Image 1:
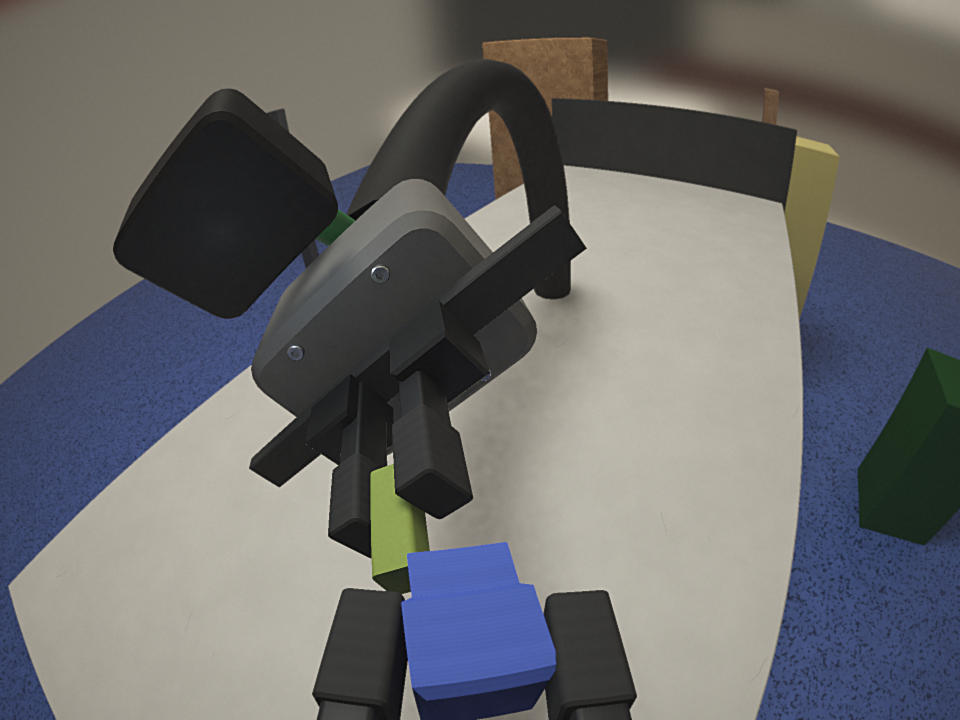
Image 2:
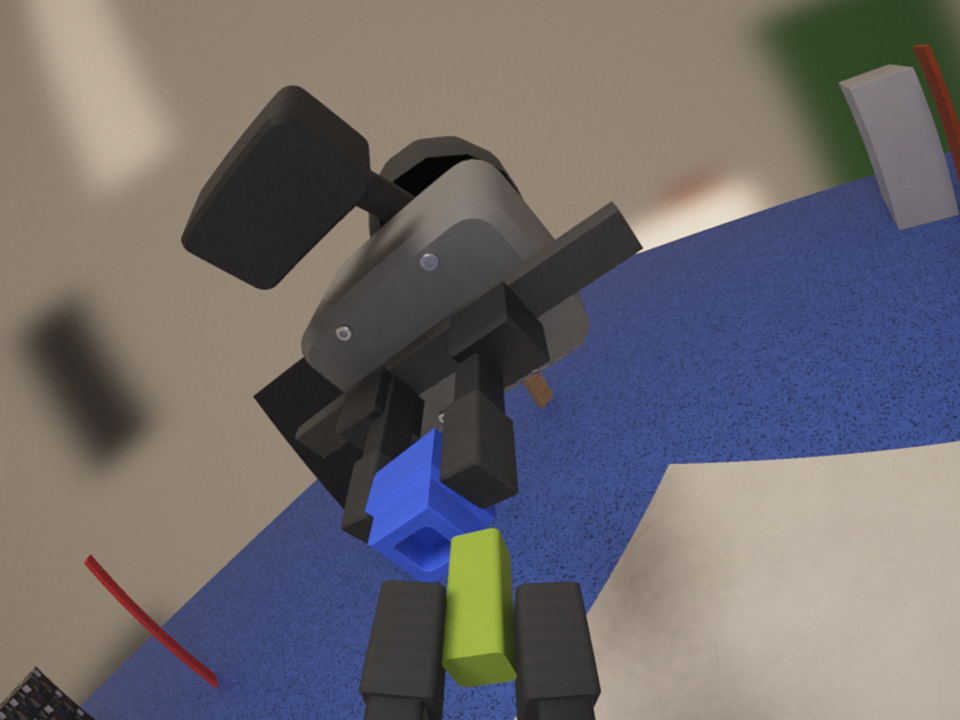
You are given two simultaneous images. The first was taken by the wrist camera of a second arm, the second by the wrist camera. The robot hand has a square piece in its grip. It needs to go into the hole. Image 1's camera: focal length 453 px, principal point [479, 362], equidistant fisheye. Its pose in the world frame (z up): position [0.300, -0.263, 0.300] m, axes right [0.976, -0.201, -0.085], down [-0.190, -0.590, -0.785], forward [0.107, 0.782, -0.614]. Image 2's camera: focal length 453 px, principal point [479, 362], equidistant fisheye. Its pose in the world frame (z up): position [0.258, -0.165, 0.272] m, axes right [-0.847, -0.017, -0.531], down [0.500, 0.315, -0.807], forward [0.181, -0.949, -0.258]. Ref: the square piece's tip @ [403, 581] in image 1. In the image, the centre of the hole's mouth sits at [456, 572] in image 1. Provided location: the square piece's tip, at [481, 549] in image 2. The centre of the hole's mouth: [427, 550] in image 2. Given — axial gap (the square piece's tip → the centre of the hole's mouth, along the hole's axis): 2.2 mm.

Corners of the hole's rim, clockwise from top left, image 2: [392, 548], [427, 525], [462, 552], [427, 572]
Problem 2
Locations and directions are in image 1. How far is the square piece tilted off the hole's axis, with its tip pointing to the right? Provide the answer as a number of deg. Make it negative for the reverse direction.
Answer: -1
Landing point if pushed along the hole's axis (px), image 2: [480, 540]
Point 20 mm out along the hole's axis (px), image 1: [440, 488]
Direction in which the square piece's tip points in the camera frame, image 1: [0.17, 0.55, -0.82]
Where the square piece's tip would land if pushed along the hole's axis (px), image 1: [404, 591]
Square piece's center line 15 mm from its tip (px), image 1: [398, 515]
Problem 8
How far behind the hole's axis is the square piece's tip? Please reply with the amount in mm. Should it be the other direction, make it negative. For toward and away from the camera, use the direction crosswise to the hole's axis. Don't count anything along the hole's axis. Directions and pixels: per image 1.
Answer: 4.2
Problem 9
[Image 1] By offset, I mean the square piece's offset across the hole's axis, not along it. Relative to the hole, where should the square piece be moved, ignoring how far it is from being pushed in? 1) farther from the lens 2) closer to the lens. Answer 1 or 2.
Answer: 2
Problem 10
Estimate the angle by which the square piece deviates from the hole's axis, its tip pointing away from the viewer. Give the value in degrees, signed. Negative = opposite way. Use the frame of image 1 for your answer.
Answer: 2
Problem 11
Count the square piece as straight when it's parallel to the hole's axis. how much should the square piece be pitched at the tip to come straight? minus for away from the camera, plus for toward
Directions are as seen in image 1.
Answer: +2°
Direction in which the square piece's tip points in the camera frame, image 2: [0.01, -0.37, 0.93]
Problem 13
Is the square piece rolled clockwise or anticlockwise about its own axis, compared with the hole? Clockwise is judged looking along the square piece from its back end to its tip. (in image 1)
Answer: Clockwise
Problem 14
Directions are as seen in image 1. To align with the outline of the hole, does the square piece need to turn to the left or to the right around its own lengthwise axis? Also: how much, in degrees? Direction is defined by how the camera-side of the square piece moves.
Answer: Right, 23°
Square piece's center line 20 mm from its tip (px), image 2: [480, 642]
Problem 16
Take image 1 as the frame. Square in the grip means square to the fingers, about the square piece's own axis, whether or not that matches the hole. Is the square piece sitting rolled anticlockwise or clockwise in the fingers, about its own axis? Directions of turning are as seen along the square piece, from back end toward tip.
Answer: Anticlockwise
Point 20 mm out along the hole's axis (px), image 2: [420, 640]
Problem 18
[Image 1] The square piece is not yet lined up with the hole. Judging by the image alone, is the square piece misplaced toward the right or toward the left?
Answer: Toward the left
